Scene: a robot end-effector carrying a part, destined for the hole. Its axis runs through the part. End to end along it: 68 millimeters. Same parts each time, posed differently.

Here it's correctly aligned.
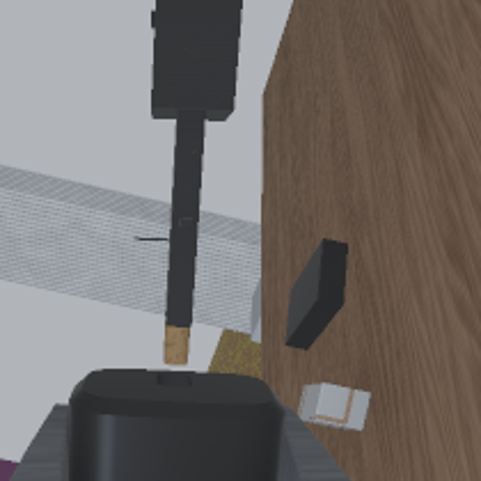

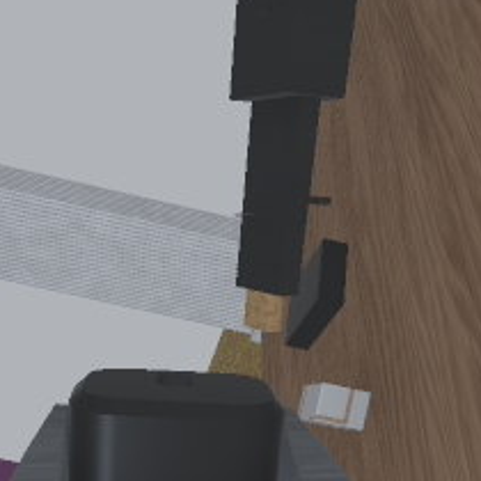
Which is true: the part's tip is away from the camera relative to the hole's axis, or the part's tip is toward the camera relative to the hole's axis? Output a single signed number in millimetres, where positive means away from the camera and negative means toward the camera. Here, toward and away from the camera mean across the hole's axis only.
13

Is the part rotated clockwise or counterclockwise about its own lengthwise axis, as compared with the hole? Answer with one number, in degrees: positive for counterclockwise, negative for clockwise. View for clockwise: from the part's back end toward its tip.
30

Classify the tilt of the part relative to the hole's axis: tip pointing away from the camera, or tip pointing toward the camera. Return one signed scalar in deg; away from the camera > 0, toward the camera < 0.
1

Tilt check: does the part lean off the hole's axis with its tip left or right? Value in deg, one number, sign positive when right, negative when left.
0

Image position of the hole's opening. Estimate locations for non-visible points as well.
(174, 379)

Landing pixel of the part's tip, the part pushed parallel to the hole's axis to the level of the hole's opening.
(258, 367)

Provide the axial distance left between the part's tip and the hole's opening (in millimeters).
7 mm

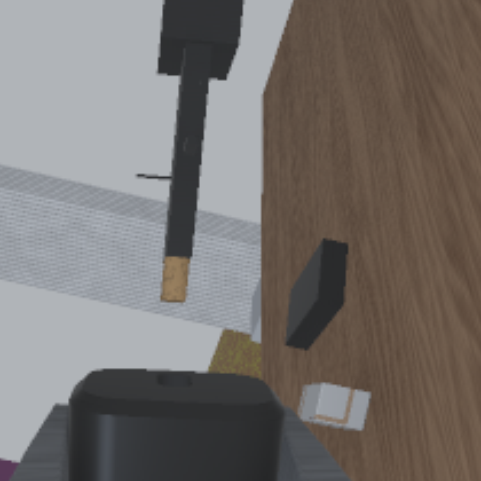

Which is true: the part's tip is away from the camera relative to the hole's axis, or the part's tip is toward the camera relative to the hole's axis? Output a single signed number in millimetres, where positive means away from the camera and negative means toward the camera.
2

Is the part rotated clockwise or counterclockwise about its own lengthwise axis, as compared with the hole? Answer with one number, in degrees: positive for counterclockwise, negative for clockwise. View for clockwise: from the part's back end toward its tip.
1

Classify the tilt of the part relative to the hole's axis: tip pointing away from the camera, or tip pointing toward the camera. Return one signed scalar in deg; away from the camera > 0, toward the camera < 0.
-11

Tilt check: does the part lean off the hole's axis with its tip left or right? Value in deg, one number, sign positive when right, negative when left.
-2

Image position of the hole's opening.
(174, 379)

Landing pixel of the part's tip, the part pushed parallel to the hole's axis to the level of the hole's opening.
(168, 376)

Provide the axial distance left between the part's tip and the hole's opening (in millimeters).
12 mm
